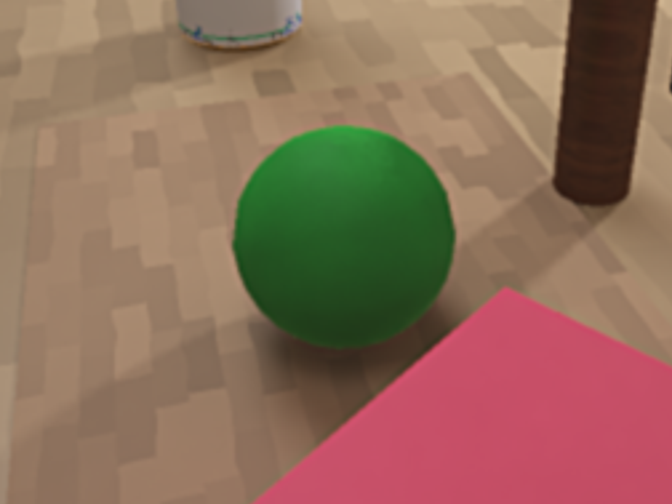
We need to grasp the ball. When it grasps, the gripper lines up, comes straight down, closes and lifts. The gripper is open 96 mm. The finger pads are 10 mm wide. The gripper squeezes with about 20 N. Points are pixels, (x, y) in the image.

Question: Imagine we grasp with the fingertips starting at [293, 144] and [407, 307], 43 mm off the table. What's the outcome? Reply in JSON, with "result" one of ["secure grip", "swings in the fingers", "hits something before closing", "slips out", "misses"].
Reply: {"result": "secure grip"}
